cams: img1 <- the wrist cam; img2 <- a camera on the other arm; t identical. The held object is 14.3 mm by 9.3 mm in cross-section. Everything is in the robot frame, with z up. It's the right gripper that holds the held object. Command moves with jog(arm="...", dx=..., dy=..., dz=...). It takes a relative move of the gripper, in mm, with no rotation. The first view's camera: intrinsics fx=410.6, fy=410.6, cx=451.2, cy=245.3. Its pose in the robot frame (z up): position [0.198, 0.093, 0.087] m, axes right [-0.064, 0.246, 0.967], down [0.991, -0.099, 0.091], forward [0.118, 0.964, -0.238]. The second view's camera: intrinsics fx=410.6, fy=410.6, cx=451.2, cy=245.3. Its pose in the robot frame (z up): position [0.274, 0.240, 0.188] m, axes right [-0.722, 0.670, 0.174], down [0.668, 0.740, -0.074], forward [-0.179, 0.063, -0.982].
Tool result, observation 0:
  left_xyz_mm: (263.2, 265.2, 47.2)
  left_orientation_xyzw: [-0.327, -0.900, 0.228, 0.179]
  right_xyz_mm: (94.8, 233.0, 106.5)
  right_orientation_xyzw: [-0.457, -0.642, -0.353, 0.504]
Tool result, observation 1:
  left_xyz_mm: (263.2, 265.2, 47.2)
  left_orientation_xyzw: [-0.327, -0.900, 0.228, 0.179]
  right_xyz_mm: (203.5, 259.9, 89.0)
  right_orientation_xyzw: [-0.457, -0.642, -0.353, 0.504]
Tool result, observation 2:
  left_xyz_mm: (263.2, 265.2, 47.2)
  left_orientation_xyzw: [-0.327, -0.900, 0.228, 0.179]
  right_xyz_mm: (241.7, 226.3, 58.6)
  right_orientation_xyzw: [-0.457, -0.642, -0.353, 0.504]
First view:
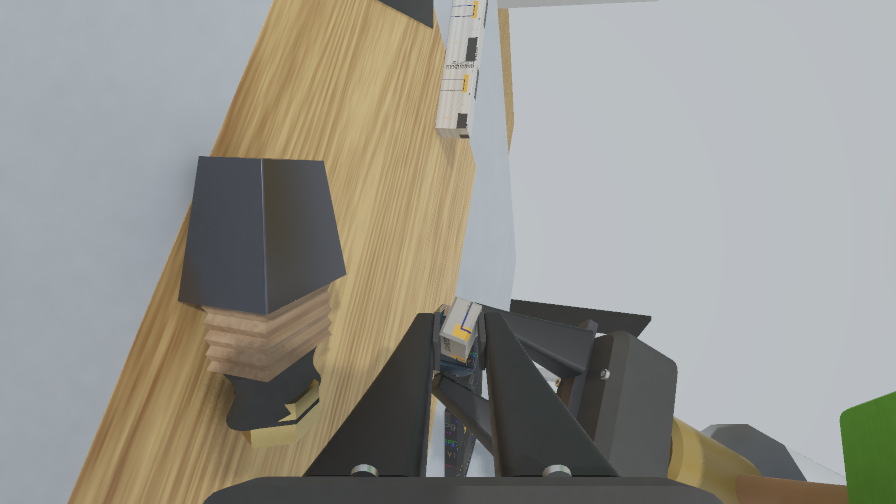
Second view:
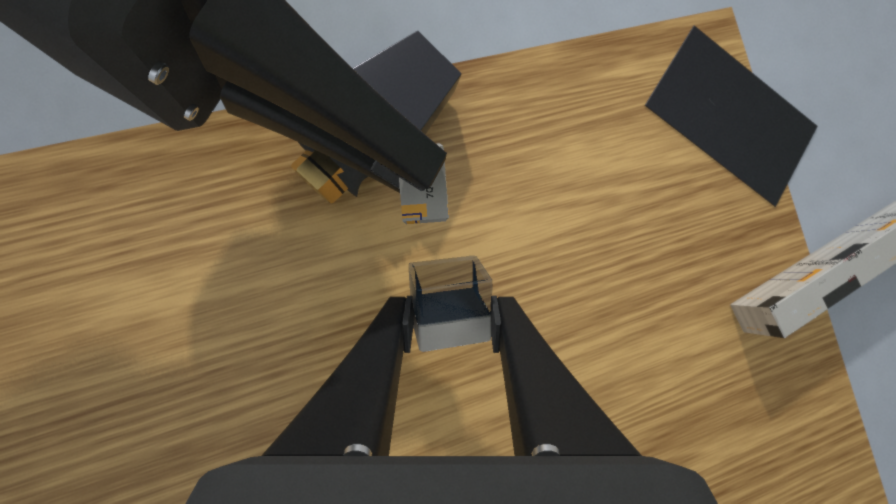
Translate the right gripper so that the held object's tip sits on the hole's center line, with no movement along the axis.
jog(arm="right", dx=-4.0, dy=5.0, dz=3.2)
